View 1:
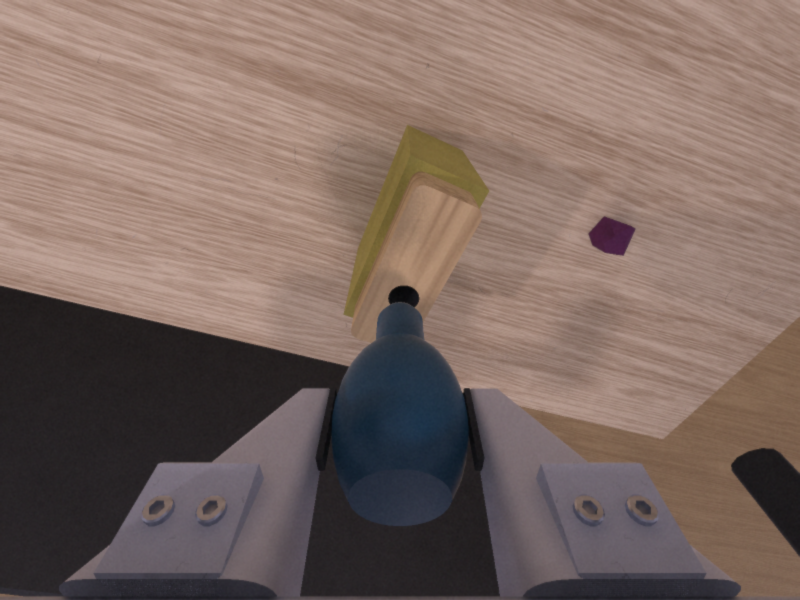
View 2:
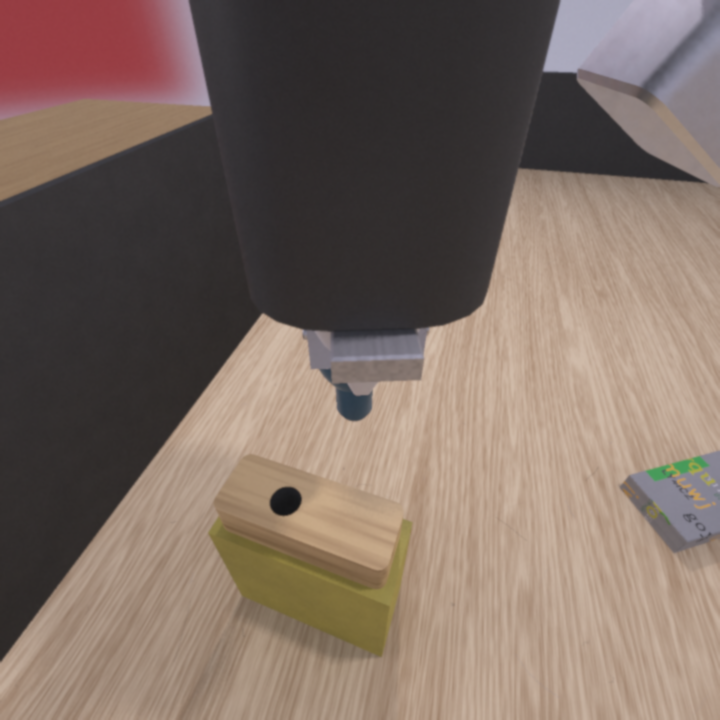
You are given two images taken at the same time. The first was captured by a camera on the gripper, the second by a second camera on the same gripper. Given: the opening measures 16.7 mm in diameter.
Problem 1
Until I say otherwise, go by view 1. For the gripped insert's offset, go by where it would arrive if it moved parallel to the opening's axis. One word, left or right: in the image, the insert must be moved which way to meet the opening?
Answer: right

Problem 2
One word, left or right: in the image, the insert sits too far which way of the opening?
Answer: left

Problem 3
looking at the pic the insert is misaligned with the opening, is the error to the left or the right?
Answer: to the left

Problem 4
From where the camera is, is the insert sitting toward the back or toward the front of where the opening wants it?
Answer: front
